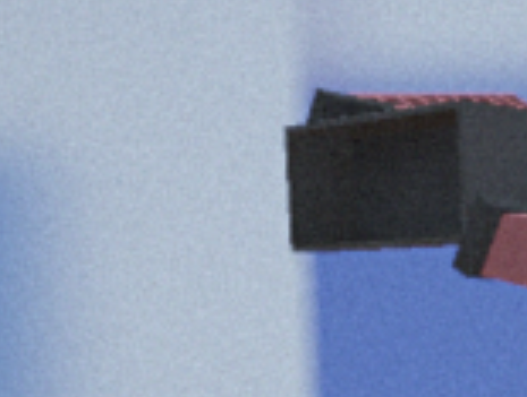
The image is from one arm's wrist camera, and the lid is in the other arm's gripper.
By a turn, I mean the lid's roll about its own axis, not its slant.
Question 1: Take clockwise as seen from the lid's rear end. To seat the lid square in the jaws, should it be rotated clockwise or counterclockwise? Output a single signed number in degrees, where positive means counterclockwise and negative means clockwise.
28
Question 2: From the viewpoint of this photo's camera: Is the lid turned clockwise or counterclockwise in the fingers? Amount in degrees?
counterclockwise, 28°
